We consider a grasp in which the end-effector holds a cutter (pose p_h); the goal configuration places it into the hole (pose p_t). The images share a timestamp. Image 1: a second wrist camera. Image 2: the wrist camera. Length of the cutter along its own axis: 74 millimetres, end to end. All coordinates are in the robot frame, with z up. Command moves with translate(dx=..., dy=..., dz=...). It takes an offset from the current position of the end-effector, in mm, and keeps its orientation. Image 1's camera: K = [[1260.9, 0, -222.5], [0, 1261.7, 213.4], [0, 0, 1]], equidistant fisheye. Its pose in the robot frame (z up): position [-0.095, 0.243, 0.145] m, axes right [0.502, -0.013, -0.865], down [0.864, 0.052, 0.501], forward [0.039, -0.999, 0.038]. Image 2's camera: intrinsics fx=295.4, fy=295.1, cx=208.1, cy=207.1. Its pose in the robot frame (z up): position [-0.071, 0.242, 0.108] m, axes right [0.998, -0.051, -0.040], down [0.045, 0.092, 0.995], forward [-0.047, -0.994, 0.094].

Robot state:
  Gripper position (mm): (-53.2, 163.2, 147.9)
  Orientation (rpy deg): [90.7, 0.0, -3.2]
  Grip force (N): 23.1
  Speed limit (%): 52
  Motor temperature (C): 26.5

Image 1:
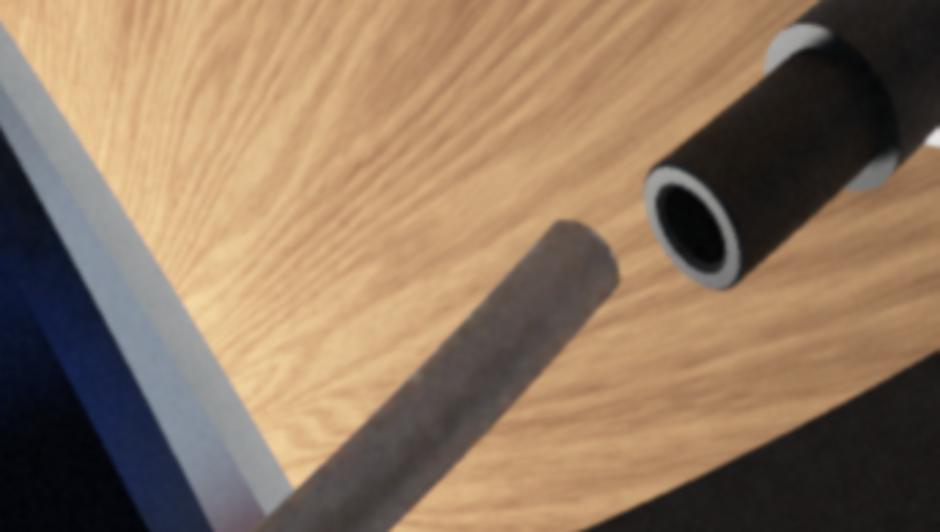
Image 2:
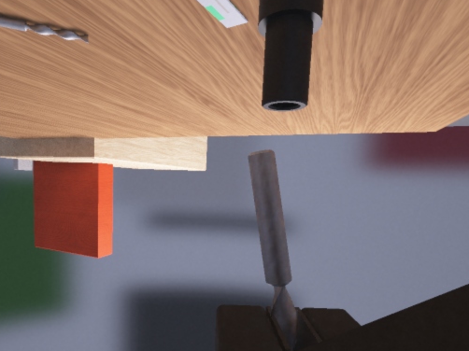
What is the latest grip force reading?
23.1 N

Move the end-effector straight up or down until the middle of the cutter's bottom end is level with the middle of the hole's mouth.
translate(dx=0.0, dy=0.0, dz=-12.2)
